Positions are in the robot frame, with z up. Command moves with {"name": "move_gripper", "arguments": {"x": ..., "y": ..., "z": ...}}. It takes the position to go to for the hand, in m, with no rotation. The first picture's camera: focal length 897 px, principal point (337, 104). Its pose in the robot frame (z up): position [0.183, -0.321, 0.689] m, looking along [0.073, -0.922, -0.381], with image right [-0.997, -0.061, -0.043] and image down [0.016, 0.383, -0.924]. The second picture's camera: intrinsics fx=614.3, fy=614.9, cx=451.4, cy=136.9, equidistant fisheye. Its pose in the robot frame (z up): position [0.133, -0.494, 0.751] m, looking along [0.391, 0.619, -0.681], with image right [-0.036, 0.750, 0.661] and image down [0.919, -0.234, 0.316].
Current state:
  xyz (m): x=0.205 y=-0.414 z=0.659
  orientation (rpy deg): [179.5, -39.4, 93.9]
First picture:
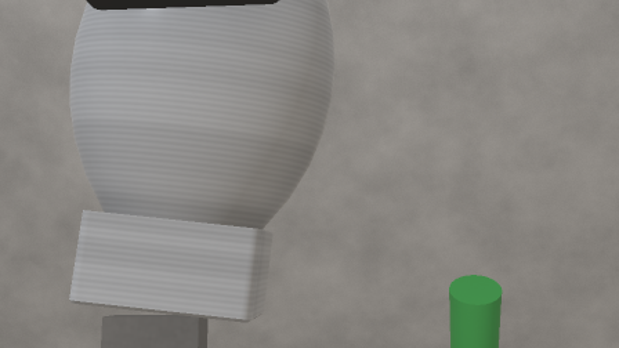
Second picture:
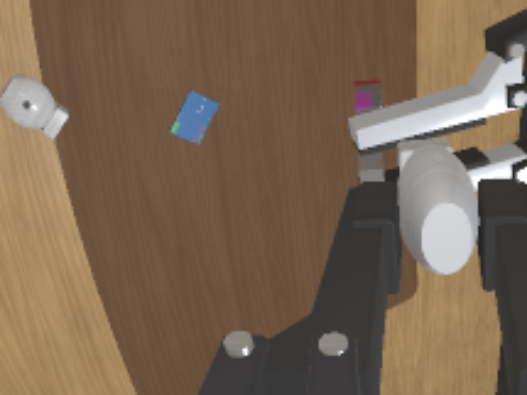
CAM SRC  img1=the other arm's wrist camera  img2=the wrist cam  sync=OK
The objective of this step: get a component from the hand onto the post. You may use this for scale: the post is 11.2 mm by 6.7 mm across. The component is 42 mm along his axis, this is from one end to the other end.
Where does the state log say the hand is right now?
x=0.205 y=-0.414 z=0.659

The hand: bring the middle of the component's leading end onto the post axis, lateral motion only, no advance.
{"name": "move_gripper", "arguments": {"x": 0.210, "y": -0.426, "z": 0.651}}
